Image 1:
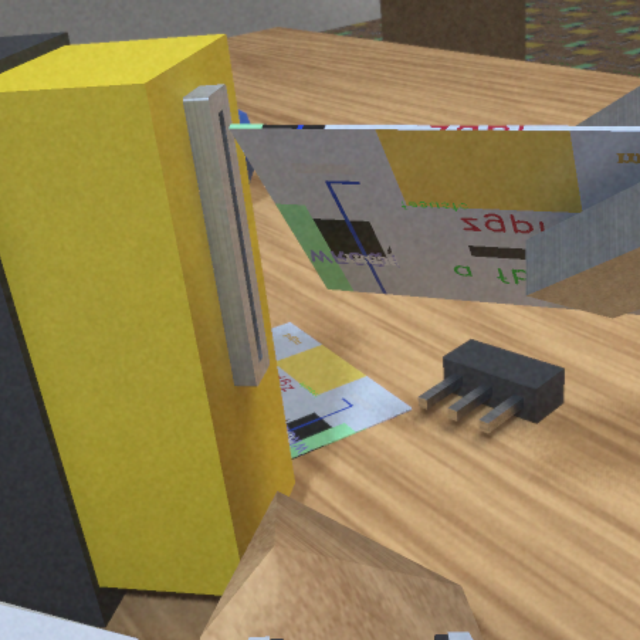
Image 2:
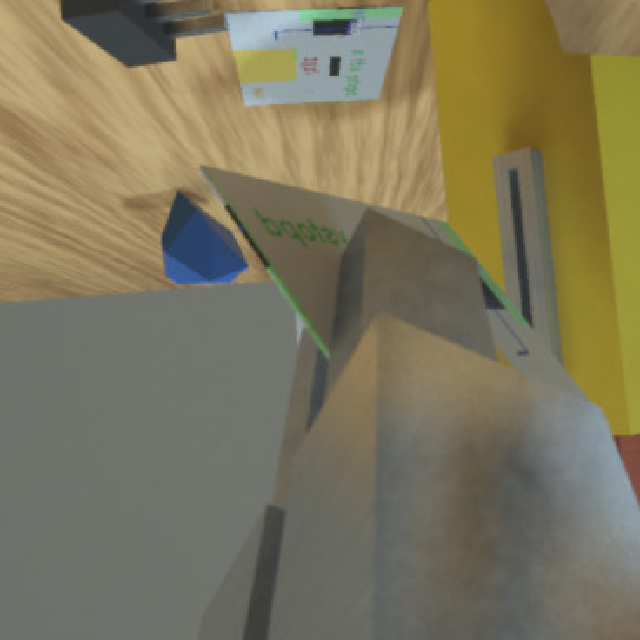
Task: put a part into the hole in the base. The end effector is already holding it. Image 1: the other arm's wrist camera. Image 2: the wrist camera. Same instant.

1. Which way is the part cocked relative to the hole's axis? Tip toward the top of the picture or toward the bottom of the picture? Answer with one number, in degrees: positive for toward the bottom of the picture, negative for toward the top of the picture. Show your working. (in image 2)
Tip at (514, 309)
50 mm back along its center line: (413, 306)
If it were straight, that would be at (367, 311)
The difference has a component of 5.8 px toward the top of the picture
At about 5.53 px/mm, that's 5.8 / 5.53 = 1.0 mm
Its back end leans asin(1.0 / 50) = 1° that way, so its tip points toward the bottom of the picture
Answer: 1
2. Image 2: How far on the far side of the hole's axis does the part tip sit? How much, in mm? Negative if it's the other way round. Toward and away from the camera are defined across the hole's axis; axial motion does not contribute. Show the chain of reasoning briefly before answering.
Image 2: tip at (514, 309), hole at (523, 280)
Image 1: tip at (283, 216), hole at (242, 244)
Let g be the gap along the axis, d the offset away from image 2's camera, and s the offset downward in image 2
s ≈ 6.7 mm
In image 2 it looks 1.7 mm out along the axis: 0.53 g + 0.85 d - 0.03 s = 1.7
In image 1 it looks 8.5 mm out along the axis: 0.94 g + 0.32 d - 0.08 s = 8.5
Solving: g = 11.2 mm, d = -4.8 mm
Answer: -4.8
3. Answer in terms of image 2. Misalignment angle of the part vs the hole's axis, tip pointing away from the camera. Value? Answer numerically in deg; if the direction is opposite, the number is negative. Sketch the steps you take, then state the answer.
Tip at (514, 309)
50 mm back along its center line: (413, 306)
If it were straight, that would be at (367, 311)
The difference has a component of 42.2 px nearer to the camera
At about 4.19 px/mm, that's 42.2 / 4.19 = 10.1 mm
Its back end leans asin(10.1 / 50) = 12° that way, so its tip points further from the camera
Answer: 12
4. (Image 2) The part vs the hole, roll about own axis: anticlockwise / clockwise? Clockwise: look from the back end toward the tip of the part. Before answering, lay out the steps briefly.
Across its tip, its midline runs from (449, 227) to (586, 398)
Matched to the hole, that would run from (504, 199) to (525, 420)
So it's rolled about 34° anticlockwise
Answer: Anticlockwise
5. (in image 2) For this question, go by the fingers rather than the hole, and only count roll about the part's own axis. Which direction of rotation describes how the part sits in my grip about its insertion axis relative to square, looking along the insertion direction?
Clockwise
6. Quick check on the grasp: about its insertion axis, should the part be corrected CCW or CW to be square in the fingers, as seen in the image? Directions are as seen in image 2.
CCW
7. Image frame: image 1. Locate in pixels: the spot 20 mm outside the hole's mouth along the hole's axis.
(334, 242)
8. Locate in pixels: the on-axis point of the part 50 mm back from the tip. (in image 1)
(530, 228)
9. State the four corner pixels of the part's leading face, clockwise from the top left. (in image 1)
(232, 129), (325, 282), (324, 286), (231, 133)
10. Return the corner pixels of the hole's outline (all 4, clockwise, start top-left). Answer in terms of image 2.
(507, 169), (517, 167), (539, 395), (529, 395)
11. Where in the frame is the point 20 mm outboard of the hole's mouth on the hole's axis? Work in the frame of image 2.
(476, 279)
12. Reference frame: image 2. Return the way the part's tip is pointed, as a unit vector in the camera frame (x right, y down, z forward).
[0.49, 0.01, 0.87]
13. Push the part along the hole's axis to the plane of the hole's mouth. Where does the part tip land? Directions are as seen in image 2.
(540, 308)
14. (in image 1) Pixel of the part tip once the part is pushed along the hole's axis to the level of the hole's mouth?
(231, 218)
